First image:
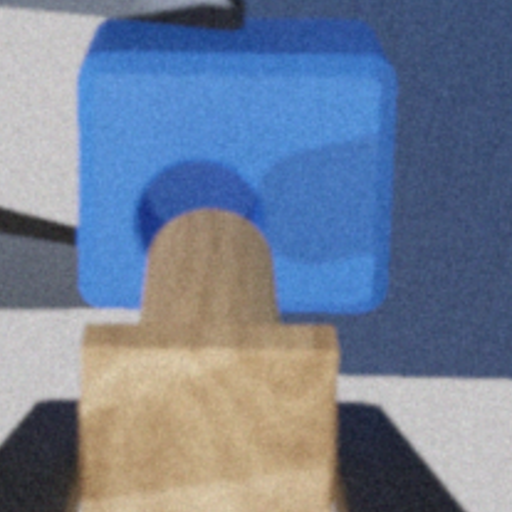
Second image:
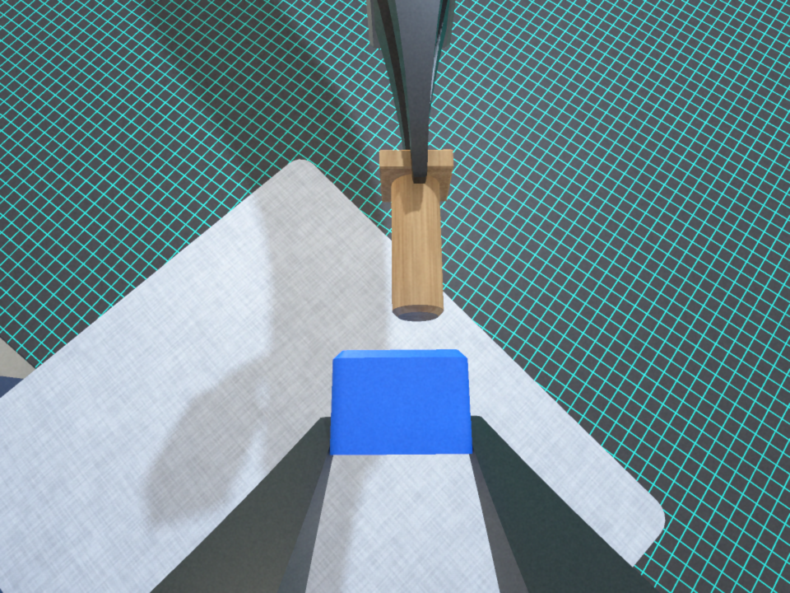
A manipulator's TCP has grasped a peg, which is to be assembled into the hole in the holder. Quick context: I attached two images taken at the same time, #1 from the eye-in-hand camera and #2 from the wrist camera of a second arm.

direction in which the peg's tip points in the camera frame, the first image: [0.00, -0.24, 0.97]
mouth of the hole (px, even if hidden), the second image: (415, 357)
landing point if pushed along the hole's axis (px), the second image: (418, 358)
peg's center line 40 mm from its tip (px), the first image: (208, 427)
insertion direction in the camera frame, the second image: [0.01, 0.96, -0.29]
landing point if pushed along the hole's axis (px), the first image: (210, 230)
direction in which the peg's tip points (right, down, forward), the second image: [0.01, 0.96, -0.29]
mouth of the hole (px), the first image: (200, 222)
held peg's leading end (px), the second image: (418, 316)
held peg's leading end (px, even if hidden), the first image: (210, 264)
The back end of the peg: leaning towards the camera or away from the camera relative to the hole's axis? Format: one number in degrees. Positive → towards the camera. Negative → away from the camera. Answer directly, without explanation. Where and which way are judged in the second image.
0
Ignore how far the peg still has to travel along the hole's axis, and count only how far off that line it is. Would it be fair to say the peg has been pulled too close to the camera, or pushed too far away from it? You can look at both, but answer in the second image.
pushed
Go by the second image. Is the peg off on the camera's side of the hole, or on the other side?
the other side
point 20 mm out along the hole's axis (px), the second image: (414, 287)
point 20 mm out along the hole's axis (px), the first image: (197, 283)
